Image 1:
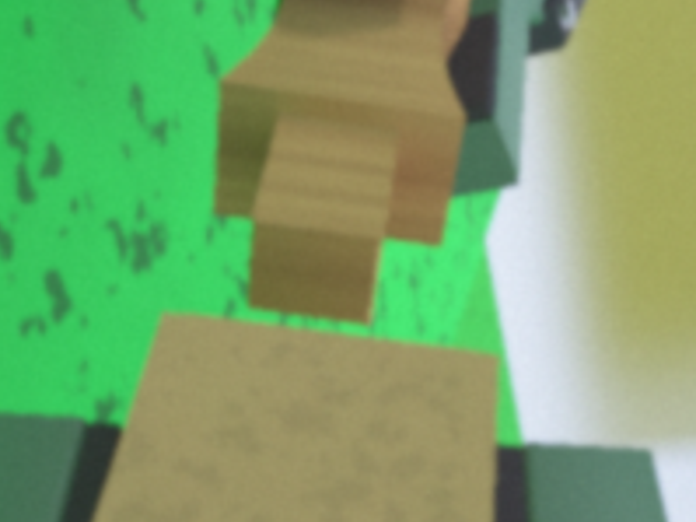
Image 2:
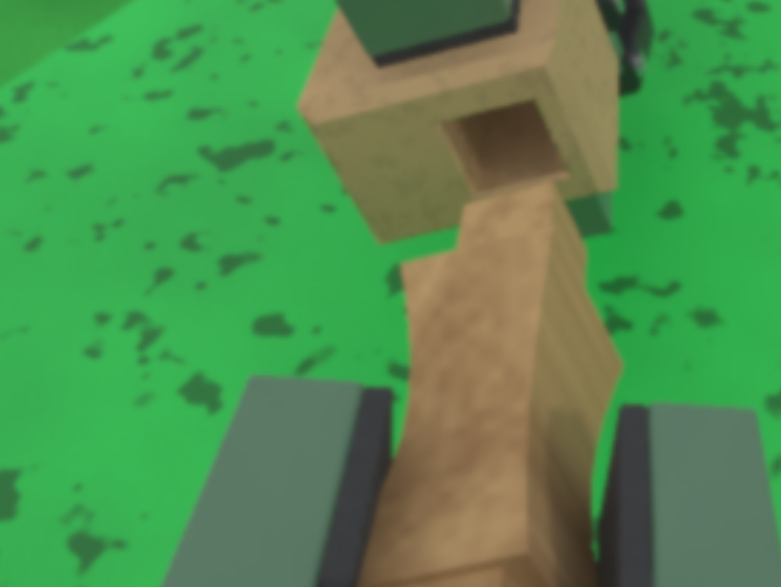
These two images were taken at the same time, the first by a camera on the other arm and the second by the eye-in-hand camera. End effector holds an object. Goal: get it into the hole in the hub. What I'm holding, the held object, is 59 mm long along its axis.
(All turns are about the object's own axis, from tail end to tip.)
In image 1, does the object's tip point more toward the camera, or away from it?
toward

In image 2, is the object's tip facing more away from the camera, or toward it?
away

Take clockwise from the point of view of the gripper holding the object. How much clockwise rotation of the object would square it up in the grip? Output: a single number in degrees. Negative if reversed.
+25

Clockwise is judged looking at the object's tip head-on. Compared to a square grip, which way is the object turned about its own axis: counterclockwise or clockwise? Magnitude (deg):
clockwise, 25°
